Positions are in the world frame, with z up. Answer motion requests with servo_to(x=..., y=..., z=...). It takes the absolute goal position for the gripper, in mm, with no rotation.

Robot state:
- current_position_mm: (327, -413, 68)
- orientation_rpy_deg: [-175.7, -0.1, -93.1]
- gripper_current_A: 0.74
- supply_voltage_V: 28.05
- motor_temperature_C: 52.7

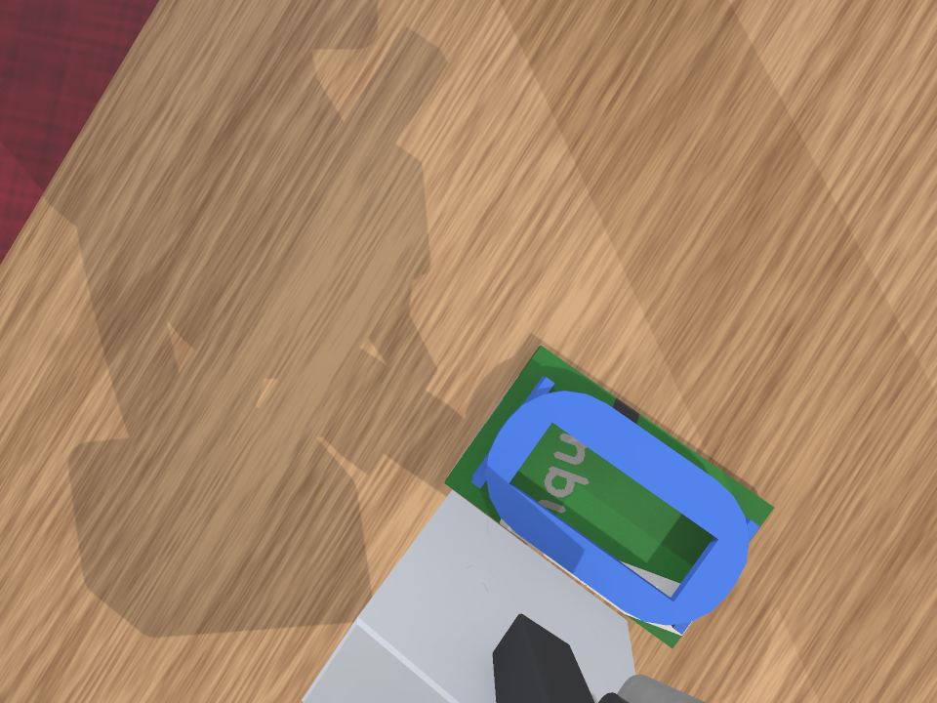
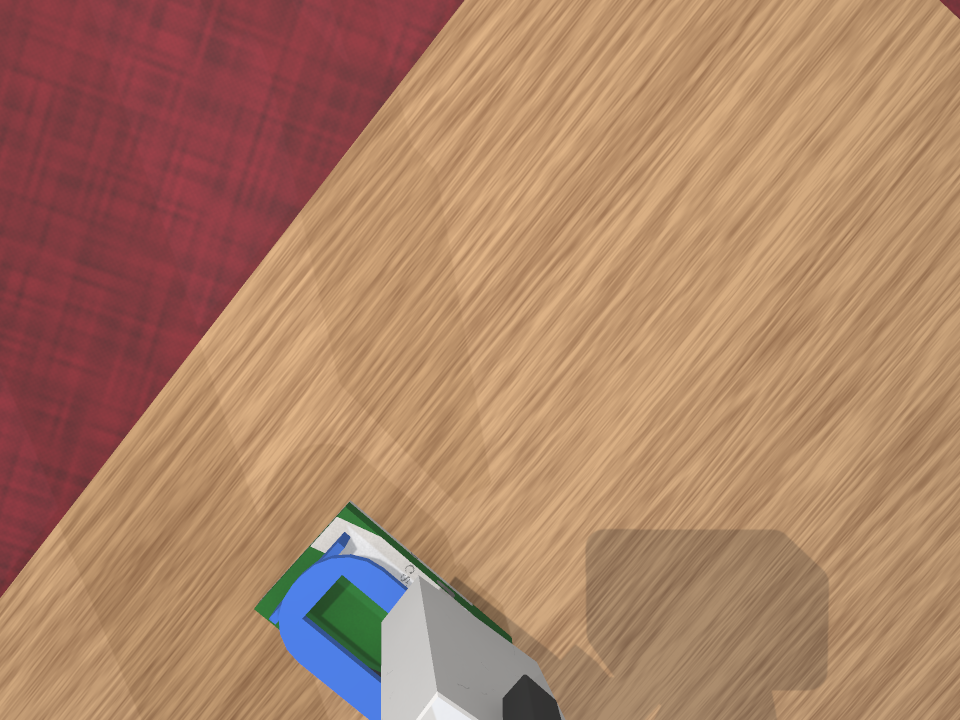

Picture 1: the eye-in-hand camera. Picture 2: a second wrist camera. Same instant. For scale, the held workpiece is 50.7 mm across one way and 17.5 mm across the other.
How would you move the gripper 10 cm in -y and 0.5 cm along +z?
servo_to(x=327, y=-513, z=73)
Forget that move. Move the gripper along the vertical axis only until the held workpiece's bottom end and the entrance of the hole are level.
servo_to(x=327, y=-413, z=56)
